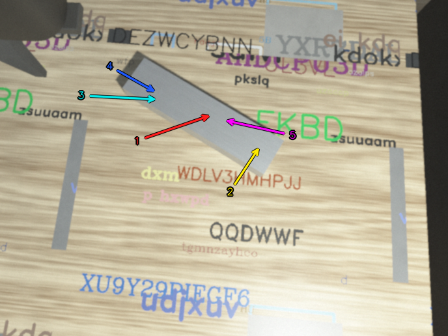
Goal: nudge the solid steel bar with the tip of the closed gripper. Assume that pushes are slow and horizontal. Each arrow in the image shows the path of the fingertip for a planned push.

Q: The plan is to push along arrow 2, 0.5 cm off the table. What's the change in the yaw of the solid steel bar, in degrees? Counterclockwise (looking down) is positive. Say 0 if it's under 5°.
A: 13

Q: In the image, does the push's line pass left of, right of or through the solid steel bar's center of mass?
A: Right of it

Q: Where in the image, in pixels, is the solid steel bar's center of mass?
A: (201, 117)

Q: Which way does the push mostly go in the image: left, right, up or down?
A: up

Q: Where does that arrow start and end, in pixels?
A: From (234, 184) to (257, 149)
